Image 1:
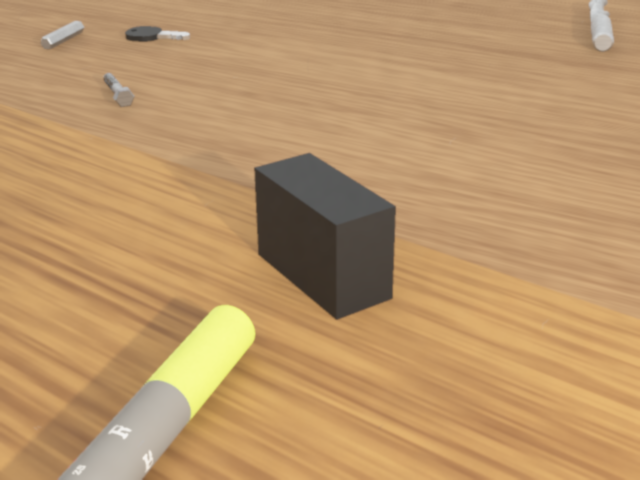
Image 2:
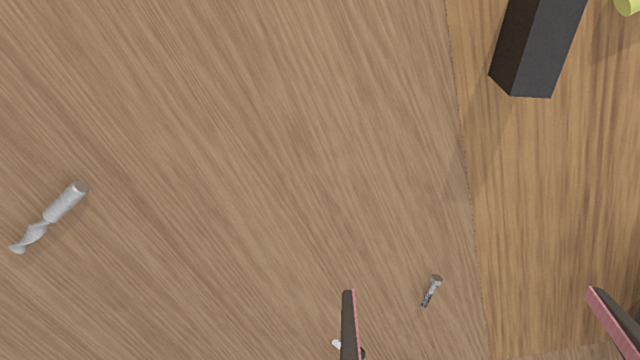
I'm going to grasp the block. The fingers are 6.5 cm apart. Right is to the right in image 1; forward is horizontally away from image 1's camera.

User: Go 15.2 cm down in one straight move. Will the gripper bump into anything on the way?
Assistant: No.
